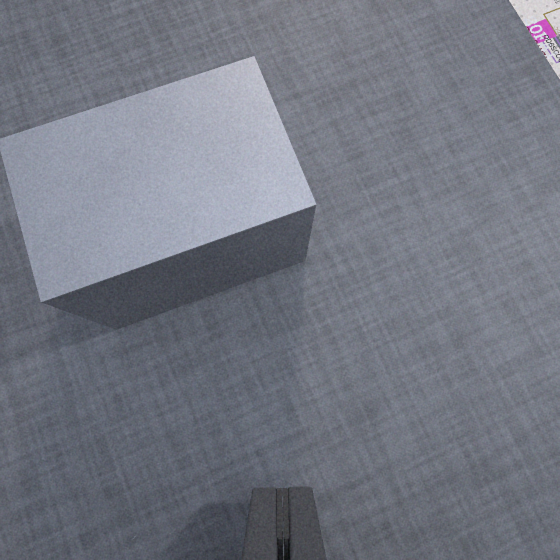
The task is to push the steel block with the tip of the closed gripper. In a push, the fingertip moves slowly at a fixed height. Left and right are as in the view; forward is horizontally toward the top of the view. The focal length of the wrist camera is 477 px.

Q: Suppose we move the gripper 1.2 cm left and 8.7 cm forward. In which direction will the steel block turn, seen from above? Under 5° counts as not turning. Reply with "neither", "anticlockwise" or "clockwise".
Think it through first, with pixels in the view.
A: The push goes from [282, 506] to [244, 213].
In the view, it goes mostly up.
The center of mass is at [176, 210]. Projected to the push's height, it's at [183, 222].
The push's line passes right of the center of mass.
Pushing up, right of the center of mass, turns it counterclockwise.
Answer: anticlockwise
